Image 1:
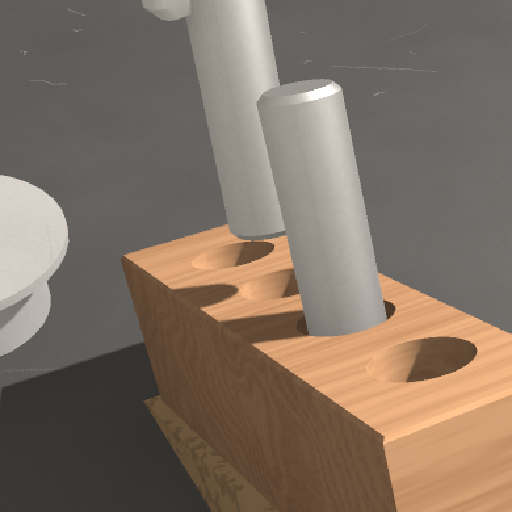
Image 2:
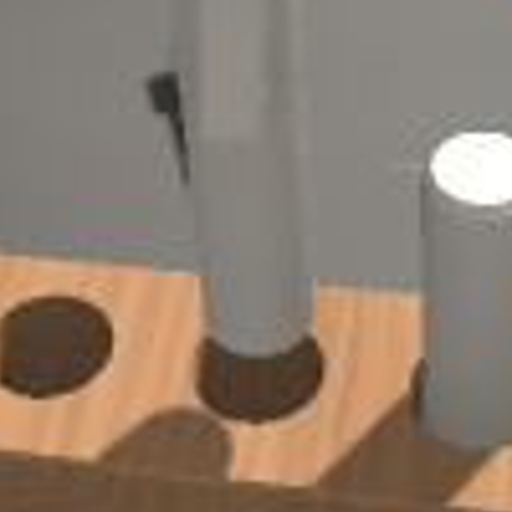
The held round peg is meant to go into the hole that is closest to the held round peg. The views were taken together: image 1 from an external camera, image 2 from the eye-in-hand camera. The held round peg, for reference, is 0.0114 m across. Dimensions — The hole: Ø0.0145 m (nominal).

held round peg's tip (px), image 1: (268, 231)
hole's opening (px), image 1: (284, 283)
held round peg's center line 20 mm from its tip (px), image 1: (242, 98)
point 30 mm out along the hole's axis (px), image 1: (239, 90)
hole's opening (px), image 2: (257, 367)
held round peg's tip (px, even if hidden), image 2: (259, 320)
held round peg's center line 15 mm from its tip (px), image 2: (251, 214)
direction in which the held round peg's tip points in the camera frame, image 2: [0.09, 0.82, 0.56]
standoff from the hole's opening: 9.0 mm
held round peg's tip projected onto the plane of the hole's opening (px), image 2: (265, 376)
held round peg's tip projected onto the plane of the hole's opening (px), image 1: (280, 286)
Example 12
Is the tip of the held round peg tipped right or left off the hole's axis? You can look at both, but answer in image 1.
left
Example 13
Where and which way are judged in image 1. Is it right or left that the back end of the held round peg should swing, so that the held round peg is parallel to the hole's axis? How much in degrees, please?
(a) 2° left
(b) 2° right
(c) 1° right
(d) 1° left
a
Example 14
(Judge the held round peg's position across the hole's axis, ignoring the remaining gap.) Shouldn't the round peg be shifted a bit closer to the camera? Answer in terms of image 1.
No
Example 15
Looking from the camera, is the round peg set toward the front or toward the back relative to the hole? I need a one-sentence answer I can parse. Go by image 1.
It is set toward the front.
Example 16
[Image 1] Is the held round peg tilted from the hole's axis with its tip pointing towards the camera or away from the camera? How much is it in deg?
0°
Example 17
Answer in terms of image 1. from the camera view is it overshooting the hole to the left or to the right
to the left
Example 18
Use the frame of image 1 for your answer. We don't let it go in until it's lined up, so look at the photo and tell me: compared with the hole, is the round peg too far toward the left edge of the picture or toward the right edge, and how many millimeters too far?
Toward the left edge, 0.7 mm
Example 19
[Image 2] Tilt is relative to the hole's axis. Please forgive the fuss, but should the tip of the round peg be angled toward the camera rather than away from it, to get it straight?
No
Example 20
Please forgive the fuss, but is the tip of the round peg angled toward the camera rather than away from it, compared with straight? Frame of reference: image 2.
Yes
